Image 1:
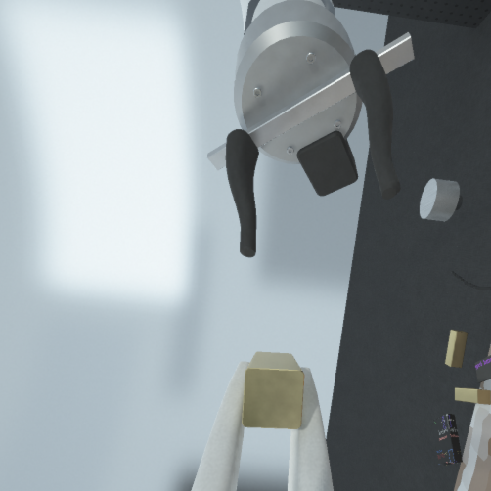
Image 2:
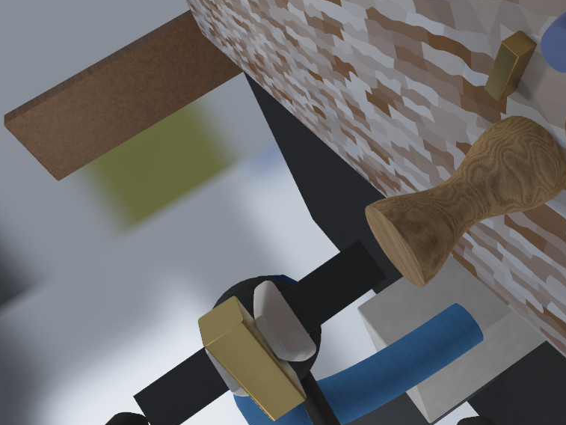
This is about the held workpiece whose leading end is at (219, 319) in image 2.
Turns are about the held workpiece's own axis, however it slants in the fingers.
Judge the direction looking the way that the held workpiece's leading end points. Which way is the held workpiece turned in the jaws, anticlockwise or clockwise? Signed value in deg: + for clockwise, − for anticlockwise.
-2.4
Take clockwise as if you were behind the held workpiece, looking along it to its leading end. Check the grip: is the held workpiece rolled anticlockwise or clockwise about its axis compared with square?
Anticlockwise
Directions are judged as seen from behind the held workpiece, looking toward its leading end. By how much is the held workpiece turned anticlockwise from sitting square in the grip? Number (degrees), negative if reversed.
2.4
